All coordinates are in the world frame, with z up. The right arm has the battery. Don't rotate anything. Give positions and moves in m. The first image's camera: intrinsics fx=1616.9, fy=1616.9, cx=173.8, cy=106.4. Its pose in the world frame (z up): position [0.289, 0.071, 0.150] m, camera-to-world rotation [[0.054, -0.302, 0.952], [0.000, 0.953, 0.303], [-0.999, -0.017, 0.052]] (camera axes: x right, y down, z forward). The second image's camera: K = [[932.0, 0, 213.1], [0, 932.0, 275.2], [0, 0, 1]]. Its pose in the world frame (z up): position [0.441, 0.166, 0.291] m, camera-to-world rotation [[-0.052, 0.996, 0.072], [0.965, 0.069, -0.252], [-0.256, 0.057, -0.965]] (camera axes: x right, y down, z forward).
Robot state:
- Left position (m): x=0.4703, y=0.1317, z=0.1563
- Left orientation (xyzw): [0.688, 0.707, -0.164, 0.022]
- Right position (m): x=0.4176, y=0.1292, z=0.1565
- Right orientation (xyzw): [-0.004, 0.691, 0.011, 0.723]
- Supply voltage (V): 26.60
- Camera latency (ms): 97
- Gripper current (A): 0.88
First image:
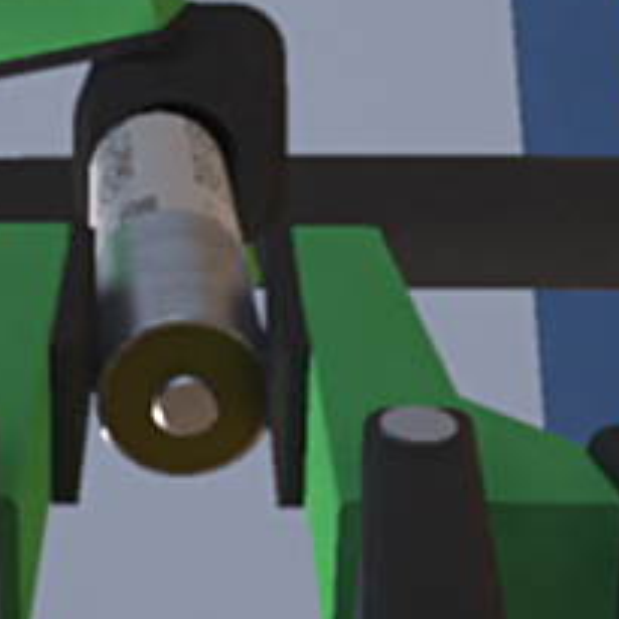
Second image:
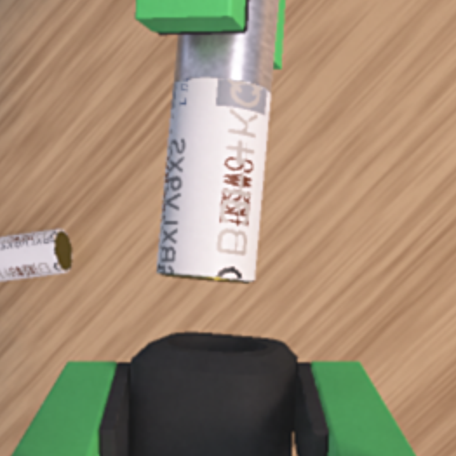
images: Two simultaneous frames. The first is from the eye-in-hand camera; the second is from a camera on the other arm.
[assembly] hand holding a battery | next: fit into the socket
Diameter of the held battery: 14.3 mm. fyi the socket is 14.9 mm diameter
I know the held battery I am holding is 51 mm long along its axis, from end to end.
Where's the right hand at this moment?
x=0.4176, y=0.1292, z=0.1565

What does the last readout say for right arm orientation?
[-0.004, 0.691, 0.011, 0.723]
